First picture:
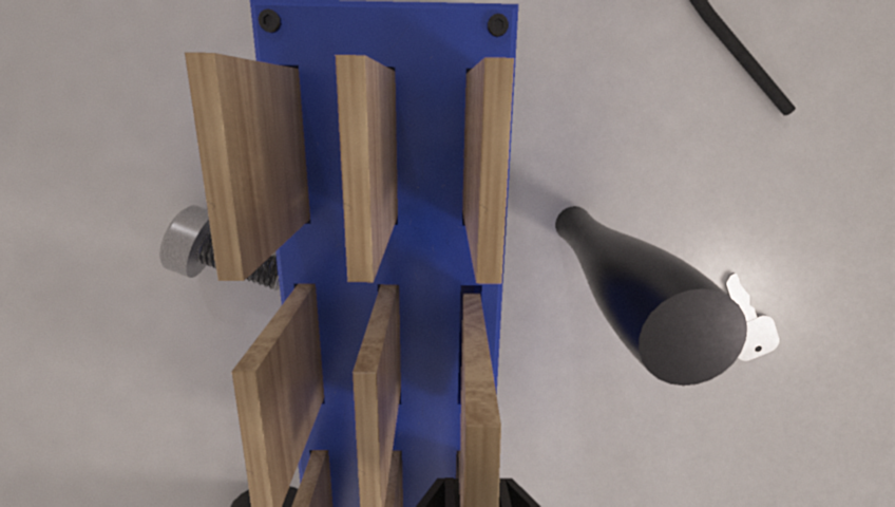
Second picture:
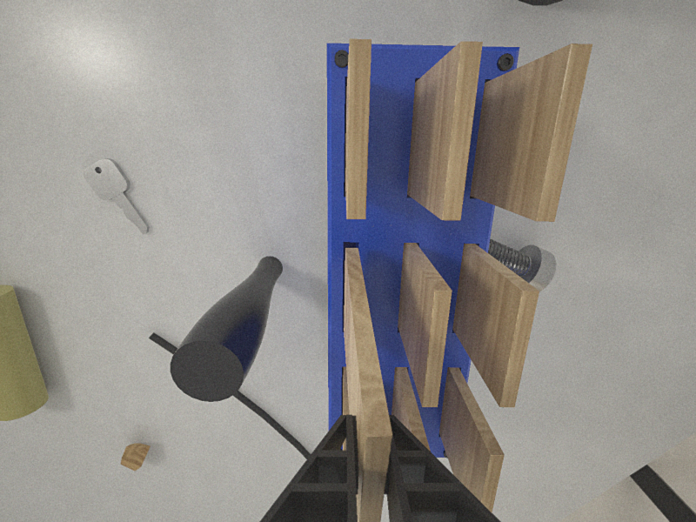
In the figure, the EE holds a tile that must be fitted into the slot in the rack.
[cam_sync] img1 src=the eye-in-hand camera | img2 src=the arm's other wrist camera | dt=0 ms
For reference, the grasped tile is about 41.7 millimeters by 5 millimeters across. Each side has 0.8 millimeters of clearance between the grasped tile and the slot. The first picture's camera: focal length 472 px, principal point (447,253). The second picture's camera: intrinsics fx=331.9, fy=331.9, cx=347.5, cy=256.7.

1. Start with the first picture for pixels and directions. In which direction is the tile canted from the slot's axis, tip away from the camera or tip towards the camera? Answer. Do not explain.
away

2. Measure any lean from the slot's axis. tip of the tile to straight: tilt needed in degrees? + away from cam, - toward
-10°

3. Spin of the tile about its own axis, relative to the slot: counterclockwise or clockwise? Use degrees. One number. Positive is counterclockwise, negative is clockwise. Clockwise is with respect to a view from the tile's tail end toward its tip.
0

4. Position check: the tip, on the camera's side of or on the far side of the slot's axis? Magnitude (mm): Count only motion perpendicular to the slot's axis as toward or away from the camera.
far side, 1.1 mm
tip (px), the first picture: (470,358)
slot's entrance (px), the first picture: (469,347)
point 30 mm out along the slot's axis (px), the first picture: (475,405)
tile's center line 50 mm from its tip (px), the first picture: (474,448)
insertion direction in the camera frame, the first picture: [-0.01, -0.32, 0.95]
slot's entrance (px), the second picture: (350,289)
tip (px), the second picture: (350,291)
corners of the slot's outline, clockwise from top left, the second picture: (343,242), (359,242), (356,332), (342,332)
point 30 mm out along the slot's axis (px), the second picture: (351,323)
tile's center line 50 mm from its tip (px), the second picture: (360,387)
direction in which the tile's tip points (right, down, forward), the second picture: [-0.06, -0.47, 0.88]
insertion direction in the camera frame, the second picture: [-0.01, -0.32, 0.95]
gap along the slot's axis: 5.0 mm
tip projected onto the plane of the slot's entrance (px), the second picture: (350,286)
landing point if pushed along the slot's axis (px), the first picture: (469,350)
